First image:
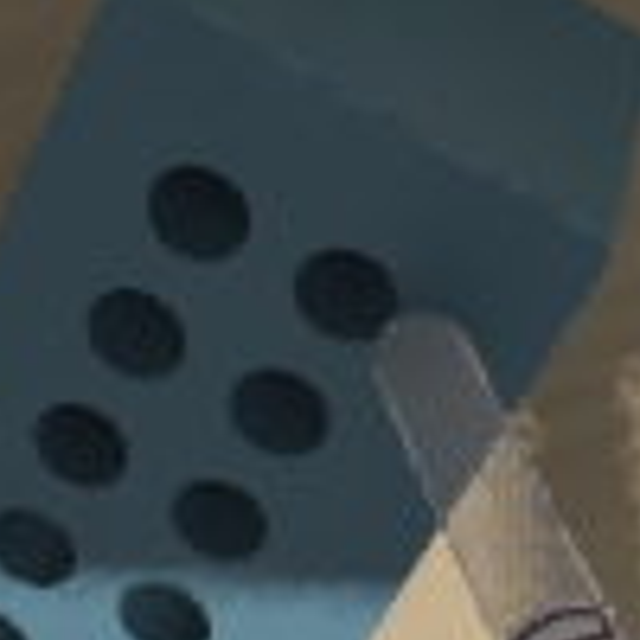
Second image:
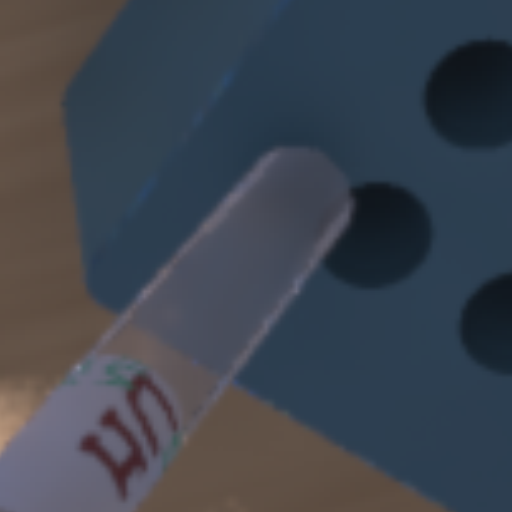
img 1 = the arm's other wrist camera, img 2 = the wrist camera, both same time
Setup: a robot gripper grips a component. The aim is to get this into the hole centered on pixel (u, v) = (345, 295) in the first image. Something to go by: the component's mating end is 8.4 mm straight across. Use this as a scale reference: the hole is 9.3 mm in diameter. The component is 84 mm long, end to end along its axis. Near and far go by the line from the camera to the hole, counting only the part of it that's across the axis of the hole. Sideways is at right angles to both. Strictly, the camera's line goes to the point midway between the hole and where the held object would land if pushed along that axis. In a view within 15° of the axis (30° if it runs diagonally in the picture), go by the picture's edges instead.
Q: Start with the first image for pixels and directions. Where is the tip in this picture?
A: (418, 352)
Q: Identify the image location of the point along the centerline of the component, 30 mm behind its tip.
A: (514, 553)
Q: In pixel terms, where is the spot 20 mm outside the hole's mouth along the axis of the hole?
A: (291, 425)
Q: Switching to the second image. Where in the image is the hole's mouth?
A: (374, 236)
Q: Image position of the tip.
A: (302, 192)
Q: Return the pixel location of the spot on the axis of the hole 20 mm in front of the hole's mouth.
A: (420, 349)
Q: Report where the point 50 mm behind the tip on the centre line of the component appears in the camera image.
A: (72, 475)
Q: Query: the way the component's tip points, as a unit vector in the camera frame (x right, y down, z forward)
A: [0.41, -0.31, 0.85]
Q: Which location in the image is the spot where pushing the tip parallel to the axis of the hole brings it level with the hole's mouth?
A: (299, 184)
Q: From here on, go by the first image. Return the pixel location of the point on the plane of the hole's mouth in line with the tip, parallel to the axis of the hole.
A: (422, 342)
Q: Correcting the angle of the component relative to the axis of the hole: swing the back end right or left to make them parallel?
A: Left
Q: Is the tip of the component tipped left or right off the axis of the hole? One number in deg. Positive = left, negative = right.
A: 22
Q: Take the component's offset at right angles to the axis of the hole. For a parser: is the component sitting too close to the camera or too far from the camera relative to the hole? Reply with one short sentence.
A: It is too far from the camera.
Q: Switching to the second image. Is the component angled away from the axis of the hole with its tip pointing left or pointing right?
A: Right
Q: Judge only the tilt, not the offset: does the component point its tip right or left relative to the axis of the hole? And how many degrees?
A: Right, 22°
